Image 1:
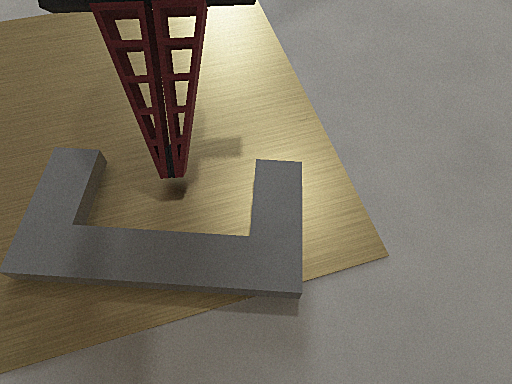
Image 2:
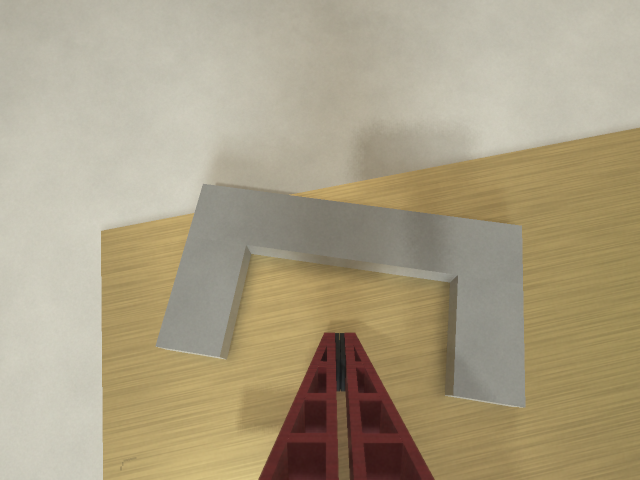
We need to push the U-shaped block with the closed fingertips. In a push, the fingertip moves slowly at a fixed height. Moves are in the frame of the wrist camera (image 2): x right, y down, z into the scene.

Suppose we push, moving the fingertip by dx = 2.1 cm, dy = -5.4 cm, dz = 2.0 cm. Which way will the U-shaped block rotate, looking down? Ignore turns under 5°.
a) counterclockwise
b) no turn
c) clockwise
a

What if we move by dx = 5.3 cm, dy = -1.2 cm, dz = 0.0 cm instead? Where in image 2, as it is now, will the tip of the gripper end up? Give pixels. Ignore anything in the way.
(460, 319)

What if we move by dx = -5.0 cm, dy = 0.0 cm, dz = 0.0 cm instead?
(225, 347)

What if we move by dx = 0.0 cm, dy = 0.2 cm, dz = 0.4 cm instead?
(339, 350)
